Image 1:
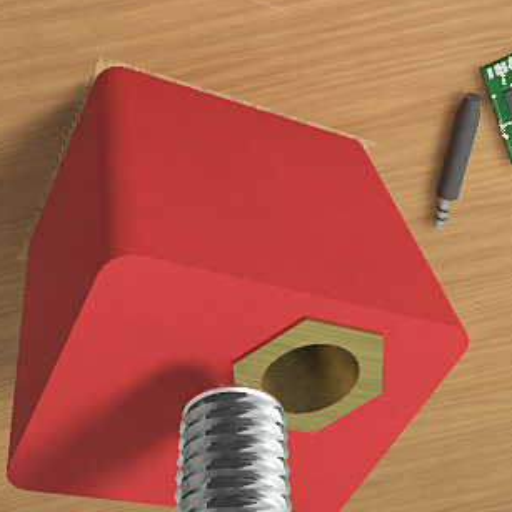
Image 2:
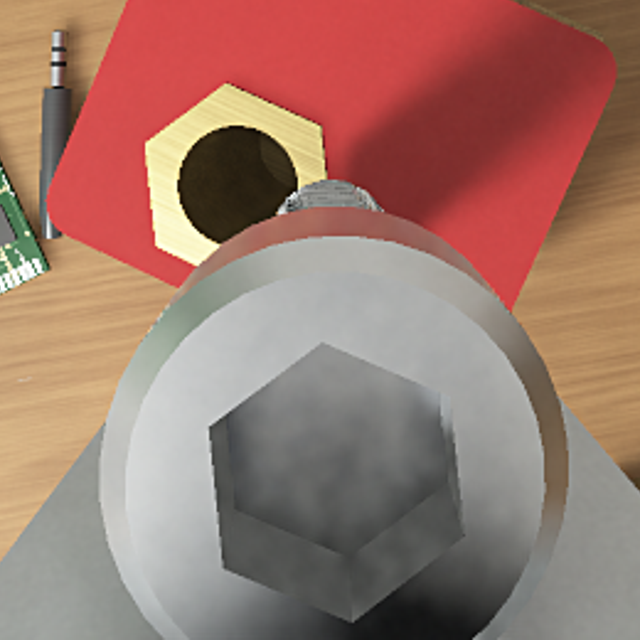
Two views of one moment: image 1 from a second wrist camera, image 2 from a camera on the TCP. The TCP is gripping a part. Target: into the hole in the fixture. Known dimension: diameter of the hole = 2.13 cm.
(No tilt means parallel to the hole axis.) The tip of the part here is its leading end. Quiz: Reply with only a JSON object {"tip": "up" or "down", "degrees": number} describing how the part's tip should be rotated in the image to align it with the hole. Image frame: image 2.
{"tip": "up", "degrees": 4}
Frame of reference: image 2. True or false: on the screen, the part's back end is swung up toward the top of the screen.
True
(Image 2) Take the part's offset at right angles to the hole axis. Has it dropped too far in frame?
Yes
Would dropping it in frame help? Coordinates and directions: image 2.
No
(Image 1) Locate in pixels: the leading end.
[233, 413]
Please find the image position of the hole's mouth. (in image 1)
[310, 379]
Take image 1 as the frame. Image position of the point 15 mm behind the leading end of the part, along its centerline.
[232, 491]
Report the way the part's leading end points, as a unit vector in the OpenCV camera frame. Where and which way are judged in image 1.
[0.01, -0.57, 0.82]
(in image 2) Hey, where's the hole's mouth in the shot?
[237, 186]
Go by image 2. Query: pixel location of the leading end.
[330, 240]
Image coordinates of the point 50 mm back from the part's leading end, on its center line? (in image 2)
[332, 301]
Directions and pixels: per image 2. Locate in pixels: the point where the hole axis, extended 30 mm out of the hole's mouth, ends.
[187, 219]
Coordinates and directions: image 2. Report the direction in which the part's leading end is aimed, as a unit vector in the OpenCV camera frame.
[-0.06, 0.03, 1.00]
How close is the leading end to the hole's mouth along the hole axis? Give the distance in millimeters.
10.7 mm
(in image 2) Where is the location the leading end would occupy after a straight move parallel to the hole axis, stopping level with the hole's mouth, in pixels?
[340, 227]
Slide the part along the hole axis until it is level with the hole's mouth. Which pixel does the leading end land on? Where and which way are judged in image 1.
[224, 368]
